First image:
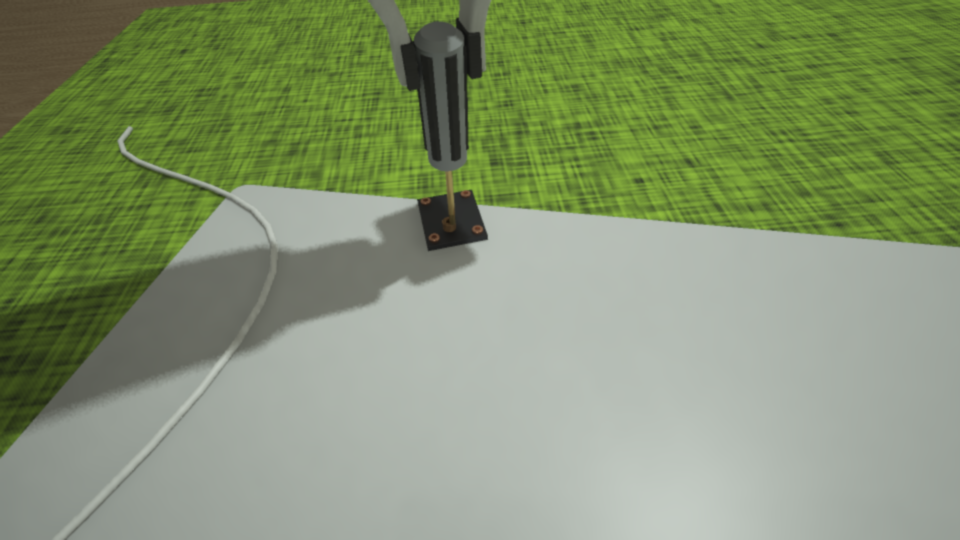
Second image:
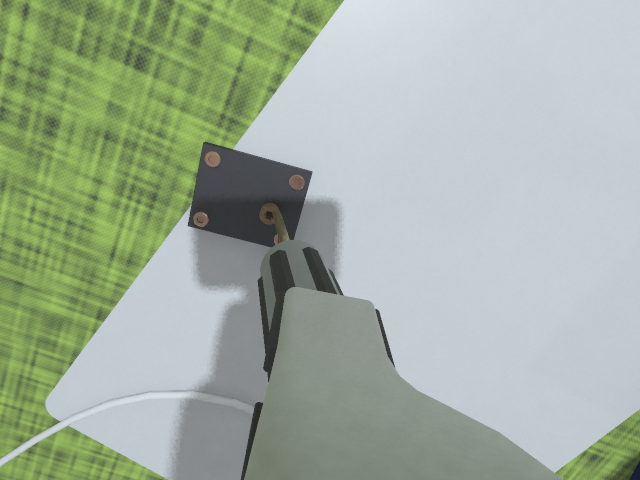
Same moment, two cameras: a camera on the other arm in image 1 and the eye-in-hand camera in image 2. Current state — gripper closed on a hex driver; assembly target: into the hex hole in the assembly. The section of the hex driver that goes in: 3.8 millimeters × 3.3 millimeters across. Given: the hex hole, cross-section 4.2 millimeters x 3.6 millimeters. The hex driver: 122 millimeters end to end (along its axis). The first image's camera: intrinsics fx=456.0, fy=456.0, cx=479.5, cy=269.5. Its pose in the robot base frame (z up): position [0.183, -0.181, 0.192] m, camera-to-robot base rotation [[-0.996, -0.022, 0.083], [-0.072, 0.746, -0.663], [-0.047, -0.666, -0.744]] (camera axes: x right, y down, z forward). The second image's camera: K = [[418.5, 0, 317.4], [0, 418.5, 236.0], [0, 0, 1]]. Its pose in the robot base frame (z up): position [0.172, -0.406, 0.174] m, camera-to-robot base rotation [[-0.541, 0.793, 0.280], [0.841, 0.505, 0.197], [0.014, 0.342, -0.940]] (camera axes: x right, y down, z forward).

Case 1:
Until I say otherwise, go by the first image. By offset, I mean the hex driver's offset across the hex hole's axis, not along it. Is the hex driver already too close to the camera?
Yes
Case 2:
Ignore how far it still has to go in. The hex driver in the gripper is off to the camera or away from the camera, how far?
To the camera, 2.9 mm.
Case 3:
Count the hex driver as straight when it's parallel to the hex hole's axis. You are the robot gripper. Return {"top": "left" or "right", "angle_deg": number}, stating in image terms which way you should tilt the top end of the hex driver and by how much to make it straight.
{"top": "left", "angle_deg": 1.7}
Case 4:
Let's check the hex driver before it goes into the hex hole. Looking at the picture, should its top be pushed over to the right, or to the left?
Left
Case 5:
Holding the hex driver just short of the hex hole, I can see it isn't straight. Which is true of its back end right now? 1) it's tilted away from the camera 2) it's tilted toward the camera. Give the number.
2
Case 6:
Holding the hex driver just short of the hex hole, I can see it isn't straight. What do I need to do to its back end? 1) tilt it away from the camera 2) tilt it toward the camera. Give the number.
1
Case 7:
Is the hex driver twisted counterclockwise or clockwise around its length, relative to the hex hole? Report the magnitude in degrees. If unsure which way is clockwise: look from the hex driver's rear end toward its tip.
Unclear from this view: probably between 1.0° counterclockwise and 30.0° counterclockwise. I'd look again from closer, or from another side.
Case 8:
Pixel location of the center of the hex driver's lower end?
(452, 223)
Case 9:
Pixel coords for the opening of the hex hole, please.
(448, 220)
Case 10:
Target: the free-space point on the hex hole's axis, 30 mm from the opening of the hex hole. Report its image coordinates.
(443, 182)
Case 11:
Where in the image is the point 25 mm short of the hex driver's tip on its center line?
(450, 195)
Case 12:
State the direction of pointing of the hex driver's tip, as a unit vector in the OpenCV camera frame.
[0.00, 0.54, 0.84]
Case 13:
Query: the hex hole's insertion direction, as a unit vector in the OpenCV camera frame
[0.05, 0.67, 0.74]
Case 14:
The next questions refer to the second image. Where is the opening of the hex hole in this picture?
(268, 215)
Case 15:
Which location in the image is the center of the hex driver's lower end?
(276, 213)
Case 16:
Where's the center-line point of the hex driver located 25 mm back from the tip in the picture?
(282, 234)
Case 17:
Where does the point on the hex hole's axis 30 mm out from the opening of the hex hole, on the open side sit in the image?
(261, 239)
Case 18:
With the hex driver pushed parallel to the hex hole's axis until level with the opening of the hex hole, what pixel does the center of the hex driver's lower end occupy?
(276, 213)
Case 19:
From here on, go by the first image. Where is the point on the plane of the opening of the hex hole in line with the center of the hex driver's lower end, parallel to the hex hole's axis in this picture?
(452, 223)
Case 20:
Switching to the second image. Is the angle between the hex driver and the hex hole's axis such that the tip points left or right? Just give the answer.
Left
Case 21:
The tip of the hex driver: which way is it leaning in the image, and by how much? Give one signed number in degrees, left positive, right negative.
9.7°
